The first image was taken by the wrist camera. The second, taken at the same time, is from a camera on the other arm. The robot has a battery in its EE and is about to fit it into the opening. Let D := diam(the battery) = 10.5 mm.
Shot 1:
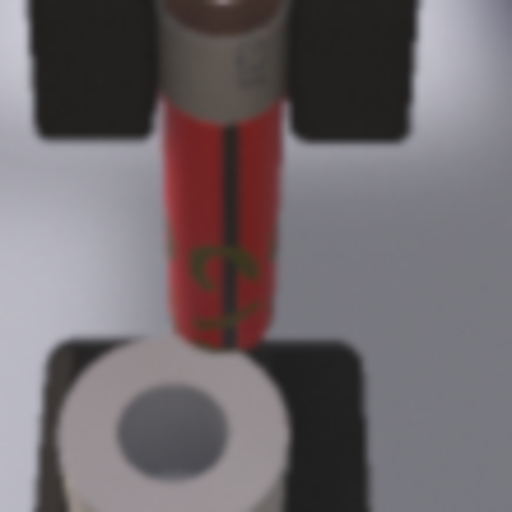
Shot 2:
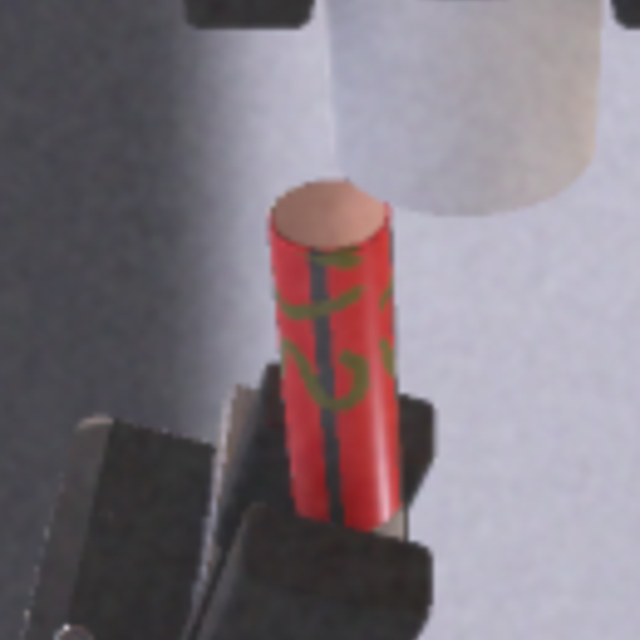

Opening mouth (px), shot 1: (173, 432)
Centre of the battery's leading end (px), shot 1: (221, 311)
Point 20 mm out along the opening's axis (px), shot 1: (167, 319)
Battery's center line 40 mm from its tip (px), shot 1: (222, 27)
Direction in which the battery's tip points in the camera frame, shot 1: [0.01, 0.60, 0.80]
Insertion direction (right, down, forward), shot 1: [0.01, 0.60, 0.80]
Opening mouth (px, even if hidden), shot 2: (462, 136)
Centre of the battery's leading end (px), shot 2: (329, 213)
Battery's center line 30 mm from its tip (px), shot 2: (345, 463)
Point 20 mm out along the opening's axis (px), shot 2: (462, 316)
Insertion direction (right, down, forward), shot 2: [0.00, -0.84, -0.55]
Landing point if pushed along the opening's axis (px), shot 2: (326, 168)
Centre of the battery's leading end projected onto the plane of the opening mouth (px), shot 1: (221, 336)
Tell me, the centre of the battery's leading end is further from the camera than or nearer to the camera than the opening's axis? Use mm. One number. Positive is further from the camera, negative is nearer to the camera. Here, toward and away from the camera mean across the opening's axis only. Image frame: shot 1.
11.0
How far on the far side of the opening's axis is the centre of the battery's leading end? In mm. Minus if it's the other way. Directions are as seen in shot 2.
-4.1
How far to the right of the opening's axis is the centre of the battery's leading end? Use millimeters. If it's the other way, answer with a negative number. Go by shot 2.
-11.4
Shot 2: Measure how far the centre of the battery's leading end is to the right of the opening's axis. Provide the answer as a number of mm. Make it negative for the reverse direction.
-11.4
